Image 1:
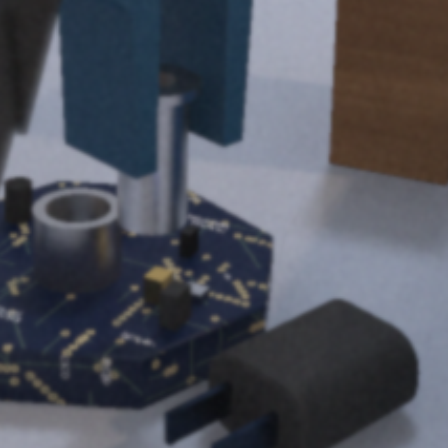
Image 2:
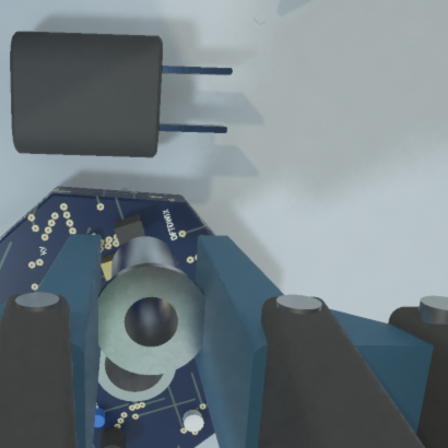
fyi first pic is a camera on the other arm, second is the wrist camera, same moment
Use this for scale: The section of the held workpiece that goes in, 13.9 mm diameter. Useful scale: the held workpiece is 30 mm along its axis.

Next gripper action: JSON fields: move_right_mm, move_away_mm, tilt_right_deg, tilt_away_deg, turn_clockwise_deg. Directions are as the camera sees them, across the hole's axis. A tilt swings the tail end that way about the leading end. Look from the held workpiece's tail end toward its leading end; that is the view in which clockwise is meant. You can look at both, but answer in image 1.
{"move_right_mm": -15.3, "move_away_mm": 20.8, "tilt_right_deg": 0, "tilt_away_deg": 0, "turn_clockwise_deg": 0}
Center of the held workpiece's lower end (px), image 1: [152, 218]
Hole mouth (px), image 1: [78, 207]
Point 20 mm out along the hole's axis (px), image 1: [78, 120]
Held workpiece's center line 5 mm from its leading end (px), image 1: [152, 195]
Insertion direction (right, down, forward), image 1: [-0.03, 0.97, 0.23]
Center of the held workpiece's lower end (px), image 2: [144, 268]
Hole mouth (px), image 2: [134, 365]
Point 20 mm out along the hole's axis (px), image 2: [136, 409]
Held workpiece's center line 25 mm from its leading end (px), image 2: [149, 312]
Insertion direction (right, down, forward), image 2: [0.00, -0.31, 0.95]
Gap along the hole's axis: 7.5 mm
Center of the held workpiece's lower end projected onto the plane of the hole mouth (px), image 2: [143, 259]
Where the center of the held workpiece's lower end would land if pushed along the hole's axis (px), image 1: [151, 253]

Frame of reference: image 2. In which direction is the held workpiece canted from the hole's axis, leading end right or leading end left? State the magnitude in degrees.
0°
